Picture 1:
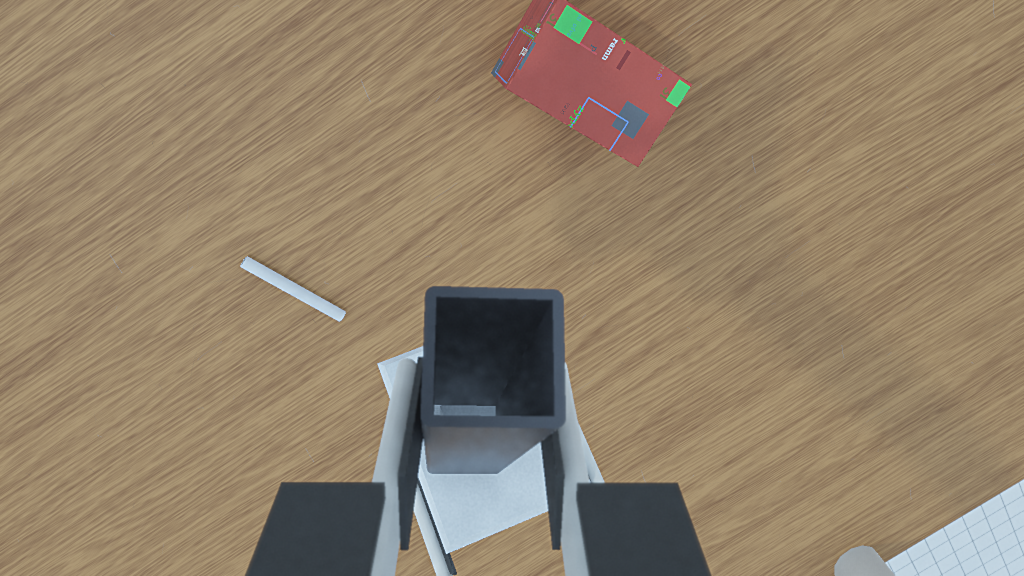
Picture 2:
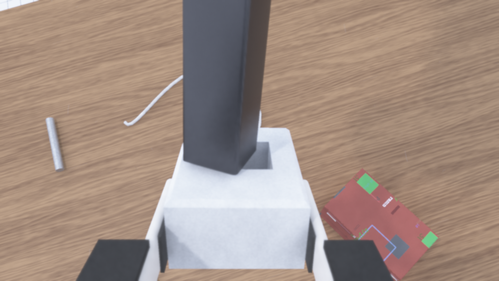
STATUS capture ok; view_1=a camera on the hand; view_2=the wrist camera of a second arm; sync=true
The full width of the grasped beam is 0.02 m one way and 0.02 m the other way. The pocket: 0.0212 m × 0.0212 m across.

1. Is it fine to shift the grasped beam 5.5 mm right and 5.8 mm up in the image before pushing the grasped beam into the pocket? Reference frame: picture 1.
No. Tilt the grasped beam's tail end 4 deg left, pivoting on its leading end. Roll it 22 deg counterclockwise, as seen from its tail end. Then make that move, and push it straight in.
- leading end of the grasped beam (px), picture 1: (464, 436)
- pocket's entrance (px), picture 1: (484, 416)
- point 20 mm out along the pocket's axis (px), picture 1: (484, 404)
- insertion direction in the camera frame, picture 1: [-0.03, 0.30, 0.95]
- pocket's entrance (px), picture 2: (241, 154)
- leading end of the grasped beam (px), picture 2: (220, 154)
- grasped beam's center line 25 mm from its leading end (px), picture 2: (224, 87)
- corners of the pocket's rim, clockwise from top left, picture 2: (213, 141), (268, 141), (273, 169), (209, 169)
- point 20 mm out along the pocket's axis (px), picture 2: (242, 102)
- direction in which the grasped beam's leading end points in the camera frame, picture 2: [-0.08, 0.88, 0.47]
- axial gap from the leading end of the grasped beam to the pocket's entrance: 1.7 mm
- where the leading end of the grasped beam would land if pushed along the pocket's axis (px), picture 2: (220, 158)
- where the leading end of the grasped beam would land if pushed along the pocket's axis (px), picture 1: (464, 437)
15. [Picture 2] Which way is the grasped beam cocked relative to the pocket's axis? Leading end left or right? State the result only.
left
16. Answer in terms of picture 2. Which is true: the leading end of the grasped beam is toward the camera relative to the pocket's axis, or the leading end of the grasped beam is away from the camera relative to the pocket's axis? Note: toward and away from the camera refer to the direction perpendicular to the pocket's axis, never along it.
toward
